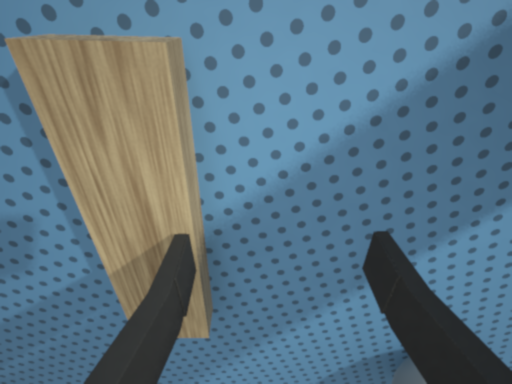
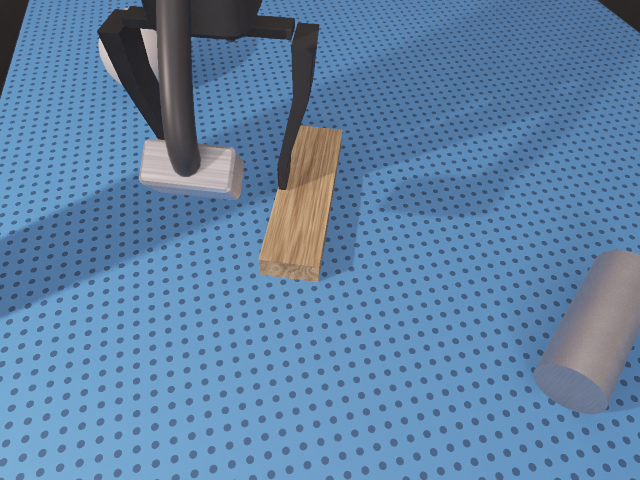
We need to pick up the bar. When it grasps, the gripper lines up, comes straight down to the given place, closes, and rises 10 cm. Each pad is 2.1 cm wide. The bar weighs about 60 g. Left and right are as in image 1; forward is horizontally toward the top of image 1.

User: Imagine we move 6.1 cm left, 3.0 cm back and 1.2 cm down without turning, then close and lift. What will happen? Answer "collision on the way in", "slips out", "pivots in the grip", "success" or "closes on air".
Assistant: success
